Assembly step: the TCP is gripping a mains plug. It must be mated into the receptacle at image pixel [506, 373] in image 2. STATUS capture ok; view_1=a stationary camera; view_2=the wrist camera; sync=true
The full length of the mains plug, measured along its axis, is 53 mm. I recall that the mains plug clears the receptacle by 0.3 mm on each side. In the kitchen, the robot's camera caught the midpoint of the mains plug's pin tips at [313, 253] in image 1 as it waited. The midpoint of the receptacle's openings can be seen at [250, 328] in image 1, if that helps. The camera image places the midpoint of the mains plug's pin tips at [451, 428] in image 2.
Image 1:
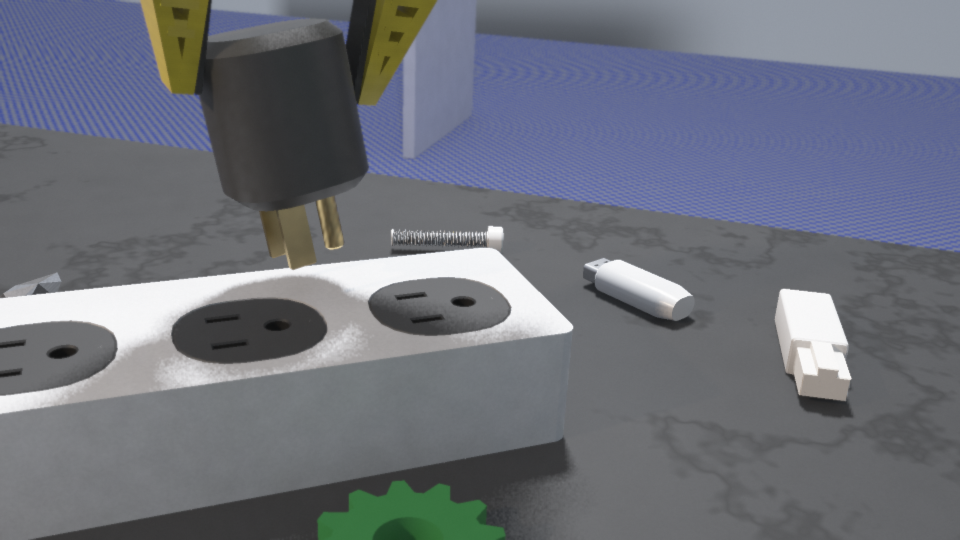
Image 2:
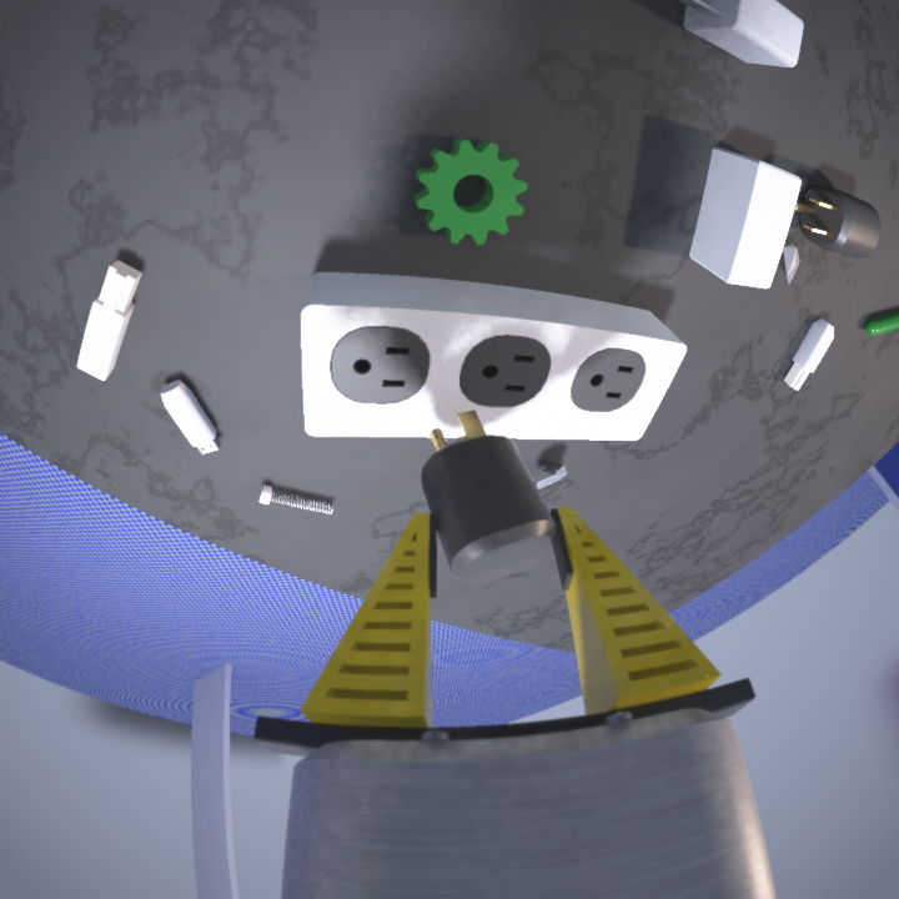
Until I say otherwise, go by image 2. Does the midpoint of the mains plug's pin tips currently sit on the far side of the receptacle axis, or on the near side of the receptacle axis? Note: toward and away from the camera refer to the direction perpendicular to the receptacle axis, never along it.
far side
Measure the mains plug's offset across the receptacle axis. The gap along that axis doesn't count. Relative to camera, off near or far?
Far
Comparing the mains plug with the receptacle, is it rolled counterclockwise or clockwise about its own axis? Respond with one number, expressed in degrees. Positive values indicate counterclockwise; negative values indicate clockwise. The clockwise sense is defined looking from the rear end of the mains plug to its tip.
12
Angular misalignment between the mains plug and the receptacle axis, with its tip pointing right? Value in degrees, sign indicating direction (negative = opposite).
-5
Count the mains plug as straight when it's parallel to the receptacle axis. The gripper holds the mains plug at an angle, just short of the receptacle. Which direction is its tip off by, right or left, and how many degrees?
Left, 5 degrees
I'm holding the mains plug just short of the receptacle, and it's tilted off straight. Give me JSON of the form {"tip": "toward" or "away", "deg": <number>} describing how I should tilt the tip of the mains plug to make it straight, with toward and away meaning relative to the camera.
{"tip": "away", "deg": 10}
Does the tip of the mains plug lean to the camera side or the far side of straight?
It leans to the camera side, by 10°.
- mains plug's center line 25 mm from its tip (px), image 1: [290, 152]
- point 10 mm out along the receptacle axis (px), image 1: [247, 286]
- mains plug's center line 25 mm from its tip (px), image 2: [475, 484]
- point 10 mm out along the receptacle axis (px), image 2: [514, 390]
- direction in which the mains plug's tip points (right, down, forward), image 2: [-0.30, -0.75, 0.59]
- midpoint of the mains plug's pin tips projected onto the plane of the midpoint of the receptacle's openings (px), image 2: [447, 413]
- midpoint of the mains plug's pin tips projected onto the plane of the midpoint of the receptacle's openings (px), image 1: [314, 285]
